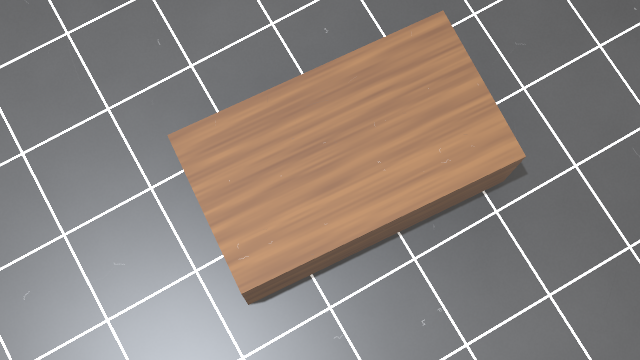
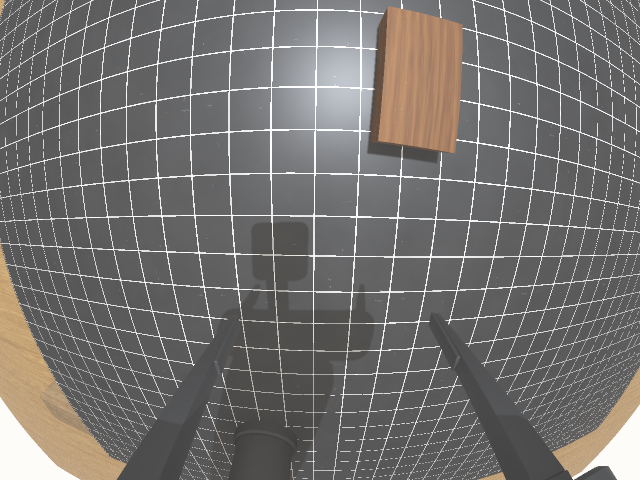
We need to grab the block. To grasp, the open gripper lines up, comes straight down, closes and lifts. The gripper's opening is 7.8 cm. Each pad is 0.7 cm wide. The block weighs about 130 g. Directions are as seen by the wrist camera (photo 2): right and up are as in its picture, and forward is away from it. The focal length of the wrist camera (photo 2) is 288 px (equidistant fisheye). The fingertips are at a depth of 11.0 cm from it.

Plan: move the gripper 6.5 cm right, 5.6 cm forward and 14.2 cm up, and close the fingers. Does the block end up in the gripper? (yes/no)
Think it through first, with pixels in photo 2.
Open fingertips: (368, 74) and (473, 87)
Their height above the table: 4.0 cm
Way in: clear.
Between the pads: nothing. They close 0.6 cm short of it.
Answer: no
